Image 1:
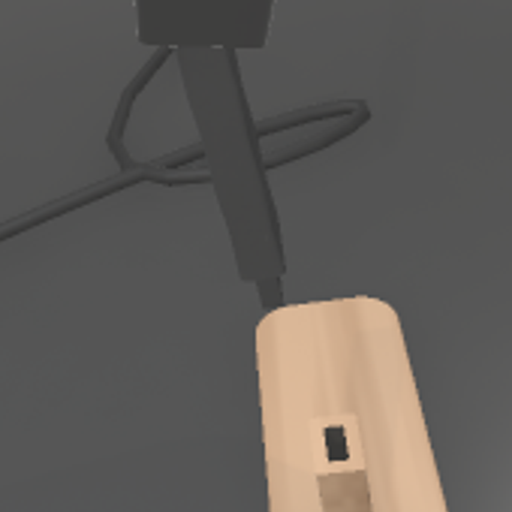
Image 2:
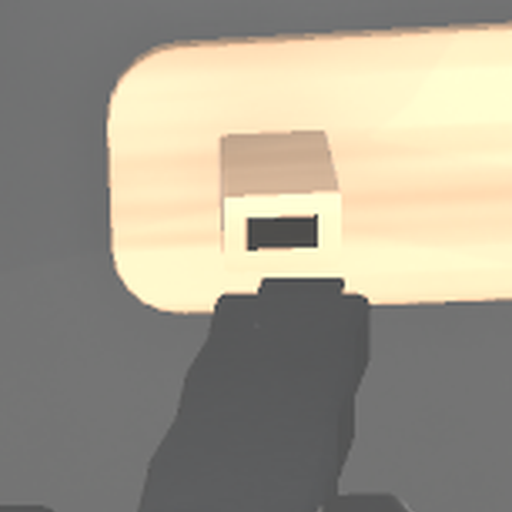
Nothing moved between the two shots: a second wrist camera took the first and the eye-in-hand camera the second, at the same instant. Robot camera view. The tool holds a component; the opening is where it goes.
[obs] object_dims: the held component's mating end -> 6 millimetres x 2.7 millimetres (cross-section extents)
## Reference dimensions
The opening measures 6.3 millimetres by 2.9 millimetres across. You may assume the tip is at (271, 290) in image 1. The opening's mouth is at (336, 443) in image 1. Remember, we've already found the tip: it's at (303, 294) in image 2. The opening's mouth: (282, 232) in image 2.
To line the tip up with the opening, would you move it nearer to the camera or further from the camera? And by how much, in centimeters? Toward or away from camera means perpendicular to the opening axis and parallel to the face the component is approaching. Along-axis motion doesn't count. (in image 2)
further, 0.5 cm
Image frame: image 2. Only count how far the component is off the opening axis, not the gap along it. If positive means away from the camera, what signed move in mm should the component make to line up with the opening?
+5 mm
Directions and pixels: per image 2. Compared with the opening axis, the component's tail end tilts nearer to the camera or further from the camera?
nearer
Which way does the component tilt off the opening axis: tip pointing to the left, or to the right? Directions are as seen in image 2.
right
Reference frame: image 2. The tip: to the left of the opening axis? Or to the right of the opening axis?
right
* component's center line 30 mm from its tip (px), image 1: (224, 117)
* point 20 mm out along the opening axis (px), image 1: (316, 334)
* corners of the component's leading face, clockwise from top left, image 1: (259, 275), (279, 271), (284, 307), (263, 310)
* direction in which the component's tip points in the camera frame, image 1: [0.26, 0.79, 0.55]
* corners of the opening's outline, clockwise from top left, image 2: (246, 218), (318, 214), (318, 247), (246, 250)
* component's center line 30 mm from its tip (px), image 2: (257, 446)
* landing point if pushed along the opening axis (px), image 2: (284, 179)
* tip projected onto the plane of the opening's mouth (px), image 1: (302, 446)
